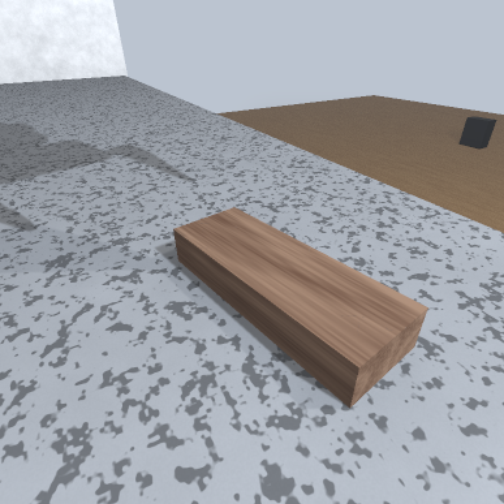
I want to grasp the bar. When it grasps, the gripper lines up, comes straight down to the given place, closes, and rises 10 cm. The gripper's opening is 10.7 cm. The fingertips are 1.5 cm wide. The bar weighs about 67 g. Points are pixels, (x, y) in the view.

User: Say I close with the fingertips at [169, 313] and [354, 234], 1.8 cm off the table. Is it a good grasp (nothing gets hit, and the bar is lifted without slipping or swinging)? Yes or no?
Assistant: Yes
